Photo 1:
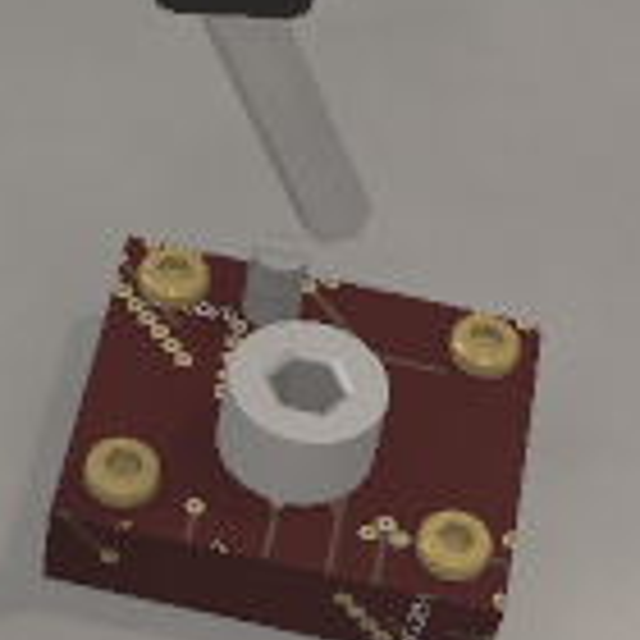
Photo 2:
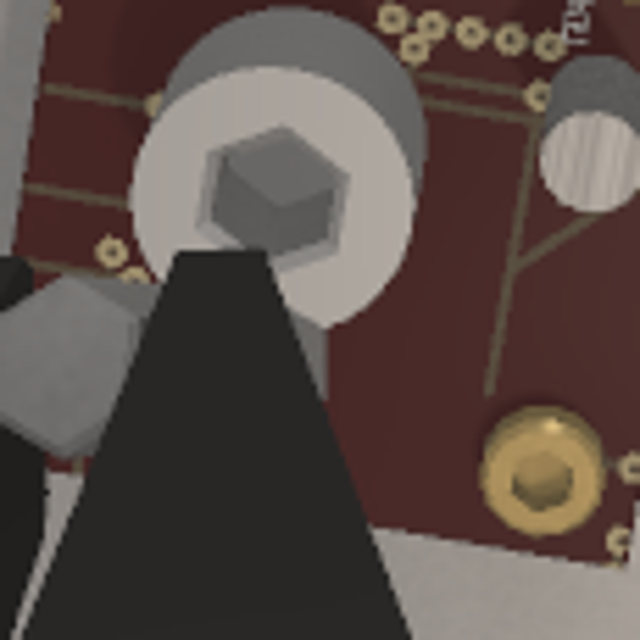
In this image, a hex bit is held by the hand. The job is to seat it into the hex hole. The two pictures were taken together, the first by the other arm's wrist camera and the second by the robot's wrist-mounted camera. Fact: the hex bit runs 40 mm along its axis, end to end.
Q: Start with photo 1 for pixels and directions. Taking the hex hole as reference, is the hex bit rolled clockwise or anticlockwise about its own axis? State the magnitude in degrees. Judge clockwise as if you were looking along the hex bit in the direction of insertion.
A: Anticlockwise, 13 degrees
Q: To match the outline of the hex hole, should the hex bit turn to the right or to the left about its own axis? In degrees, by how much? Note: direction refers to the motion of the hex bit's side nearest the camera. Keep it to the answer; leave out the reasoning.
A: Left, 13 degrees
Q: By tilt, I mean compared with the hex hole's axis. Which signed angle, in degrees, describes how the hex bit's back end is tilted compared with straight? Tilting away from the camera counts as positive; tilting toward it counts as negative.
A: -9°
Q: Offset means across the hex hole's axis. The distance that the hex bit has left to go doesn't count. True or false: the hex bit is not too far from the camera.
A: False
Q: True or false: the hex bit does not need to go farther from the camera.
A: True
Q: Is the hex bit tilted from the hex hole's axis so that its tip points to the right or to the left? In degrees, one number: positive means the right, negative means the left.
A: 24
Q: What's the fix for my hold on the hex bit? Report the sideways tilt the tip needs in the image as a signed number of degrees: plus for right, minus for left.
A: -24°
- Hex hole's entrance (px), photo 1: (308, 380)
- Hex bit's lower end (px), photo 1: (338, 219)
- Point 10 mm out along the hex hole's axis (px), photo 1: (324, 305)
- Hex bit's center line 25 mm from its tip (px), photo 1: (244, 20)
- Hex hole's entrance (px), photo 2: (272, 202)
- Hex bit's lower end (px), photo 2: (267, 365)
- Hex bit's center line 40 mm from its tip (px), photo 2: (64, 366)
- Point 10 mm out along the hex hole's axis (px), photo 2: (247, 286)
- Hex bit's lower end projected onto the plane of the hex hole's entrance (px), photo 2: (310, 202)
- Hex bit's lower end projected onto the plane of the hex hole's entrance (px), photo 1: (308, 364)
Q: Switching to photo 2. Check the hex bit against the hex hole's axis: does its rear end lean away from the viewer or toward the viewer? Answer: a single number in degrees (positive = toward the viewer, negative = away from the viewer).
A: 24
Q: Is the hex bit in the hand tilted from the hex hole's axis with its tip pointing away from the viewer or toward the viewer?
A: Away
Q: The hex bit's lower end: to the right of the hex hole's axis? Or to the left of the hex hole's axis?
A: Right
